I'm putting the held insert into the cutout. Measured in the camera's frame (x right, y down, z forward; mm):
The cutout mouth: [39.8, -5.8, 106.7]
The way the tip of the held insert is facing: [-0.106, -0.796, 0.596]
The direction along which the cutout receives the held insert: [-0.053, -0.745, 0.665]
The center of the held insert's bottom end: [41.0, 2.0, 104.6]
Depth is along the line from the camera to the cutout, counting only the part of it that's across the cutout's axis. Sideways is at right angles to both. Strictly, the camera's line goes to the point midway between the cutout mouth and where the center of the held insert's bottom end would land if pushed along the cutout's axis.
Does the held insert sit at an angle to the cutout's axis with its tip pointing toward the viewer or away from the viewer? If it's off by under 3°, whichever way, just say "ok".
toward
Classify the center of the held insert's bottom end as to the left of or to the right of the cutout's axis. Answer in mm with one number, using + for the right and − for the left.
-1.2
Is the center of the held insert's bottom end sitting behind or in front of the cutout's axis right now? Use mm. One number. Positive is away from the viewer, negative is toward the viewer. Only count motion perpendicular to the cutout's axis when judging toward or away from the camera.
3.5
